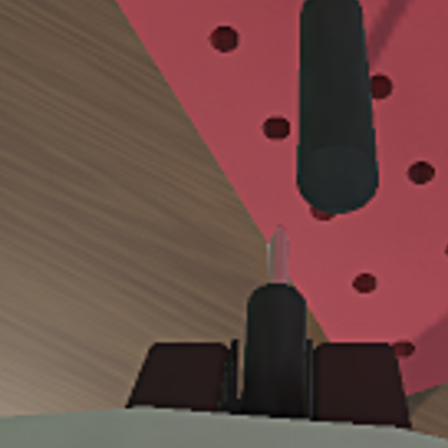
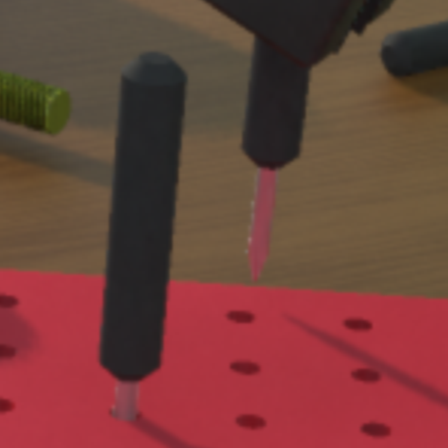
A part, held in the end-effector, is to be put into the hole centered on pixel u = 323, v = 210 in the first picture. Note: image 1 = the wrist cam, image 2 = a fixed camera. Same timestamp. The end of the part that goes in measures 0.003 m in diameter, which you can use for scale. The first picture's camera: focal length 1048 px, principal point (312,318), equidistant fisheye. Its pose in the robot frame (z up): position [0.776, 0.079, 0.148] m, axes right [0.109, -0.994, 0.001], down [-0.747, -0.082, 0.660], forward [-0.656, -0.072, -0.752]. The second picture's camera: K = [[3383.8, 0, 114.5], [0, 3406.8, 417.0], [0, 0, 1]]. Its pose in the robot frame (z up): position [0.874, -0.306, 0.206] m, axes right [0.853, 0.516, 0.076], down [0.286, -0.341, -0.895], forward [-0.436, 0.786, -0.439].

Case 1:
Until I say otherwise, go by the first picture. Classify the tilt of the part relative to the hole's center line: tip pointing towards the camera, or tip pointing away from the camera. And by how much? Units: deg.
Away, 1.2°
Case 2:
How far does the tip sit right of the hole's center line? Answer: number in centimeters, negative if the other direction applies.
-0.7
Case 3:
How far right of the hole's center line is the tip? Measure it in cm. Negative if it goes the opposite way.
-0.7
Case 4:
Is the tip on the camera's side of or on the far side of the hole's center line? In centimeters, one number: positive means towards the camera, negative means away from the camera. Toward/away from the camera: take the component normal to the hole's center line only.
-0.1
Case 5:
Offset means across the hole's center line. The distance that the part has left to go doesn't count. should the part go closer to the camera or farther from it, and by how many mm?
closer to the camera, 1 mm
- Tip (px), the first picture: (280,224)
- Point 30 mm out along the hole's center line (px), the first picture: (325,343)
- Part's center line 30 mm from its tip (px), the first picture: (274,358)
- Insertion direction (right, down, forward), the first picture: [0.00, -0.66, 0.75]
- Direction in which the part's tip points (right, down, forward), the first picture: [0.00, -0.64, 0.77]
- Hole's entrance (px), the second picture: (240,316)
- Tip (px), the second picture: (254,281)
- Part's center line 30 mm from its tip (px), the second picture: (279,75)
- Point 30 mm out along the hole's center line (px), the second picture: (261,108)
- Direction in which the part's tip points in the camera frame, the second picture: [-0.09, 0.89, 0.45]
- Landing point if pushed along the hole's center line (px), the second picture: (252,298)
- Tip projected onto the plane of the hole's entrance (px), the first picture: (280,215)
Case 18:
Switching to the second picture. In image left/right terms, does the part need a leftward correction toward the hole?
Yes
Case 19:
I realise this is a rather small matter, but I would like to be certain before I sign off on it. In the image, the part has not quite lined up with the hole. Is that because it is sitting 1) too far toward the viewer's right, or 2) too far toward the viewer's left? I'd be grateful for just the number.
1
